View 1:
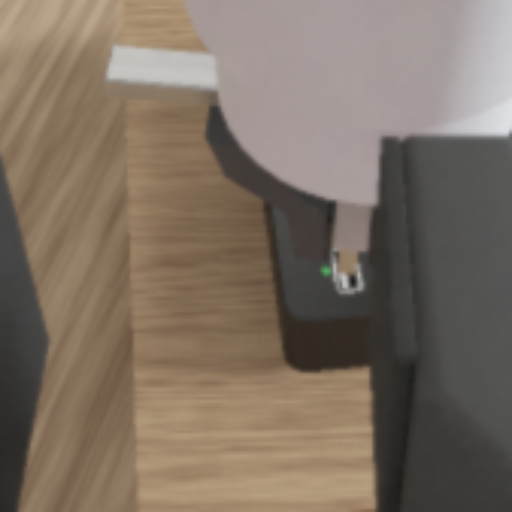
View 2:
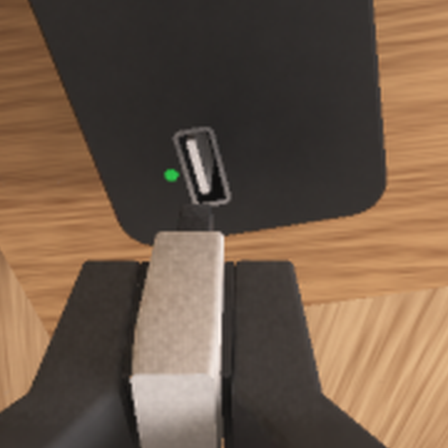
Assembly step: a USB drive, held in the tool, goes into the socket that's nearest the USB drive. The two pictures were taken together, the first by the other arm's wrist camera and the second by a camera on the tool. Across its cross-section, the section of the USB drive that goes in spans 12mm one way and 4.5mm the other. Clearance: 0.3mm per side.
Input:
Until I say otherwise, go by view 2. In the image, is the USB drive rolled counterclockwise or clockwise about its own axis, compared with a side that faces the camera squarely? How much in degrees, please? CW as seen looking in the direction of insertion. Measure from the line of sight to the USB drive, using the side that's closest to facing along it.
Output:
Counterclockwise, 8°
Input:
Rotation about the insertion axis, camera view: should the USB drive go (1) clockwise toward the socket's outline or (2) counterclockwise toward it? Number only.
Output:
2
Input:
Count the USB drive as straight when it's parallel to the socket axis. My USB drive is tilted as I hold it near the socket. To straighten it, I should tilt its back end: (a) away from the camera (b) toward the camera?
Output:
a
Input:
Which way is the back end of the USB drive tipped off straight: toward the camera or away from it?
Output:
The back end is tipped toward the camera.
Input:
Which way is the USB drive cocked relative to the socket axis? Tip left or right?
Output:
Left
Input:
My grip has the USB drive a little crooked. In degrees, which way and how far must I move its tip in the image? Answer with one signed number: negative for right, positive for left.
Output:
-2°
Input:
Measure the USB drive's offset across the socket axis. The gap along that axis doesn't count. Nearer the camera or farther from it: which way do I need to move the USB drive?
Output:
Nearer the camera.
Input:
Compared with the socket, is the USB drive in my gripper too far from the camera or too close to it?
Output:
It's too far from the camera.
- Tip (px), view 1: x=347, y=255
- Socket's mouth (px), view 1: x=346, y=269
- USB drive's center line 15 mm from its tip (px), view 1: x=352, y=215
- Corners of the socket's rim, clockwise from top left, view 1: x=333, y=251, x=352, y=249, x=359, y=288, x=340, y=290
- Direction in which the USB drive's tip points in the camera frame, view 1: [-0.05, 0.70, 0.72]
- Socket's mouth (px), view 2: x=203, y=168
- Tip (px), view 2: x=198, y=238
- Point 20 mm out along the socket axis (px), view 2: x=189, y=238
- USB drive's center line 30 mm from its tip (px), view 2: x=182, y=384
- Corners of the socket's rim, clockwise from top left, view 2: x=177, y=136, x=208, y=130, x=227, y=199, x=197, y=204
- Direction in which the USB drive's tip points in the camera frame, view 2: [-0.01, -0.58, 0.82]
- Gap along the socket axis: 12.6 mm
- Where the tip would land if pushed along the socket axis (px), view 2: x=205, y=196
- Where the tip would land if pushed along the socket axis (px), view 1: x=345, y=286
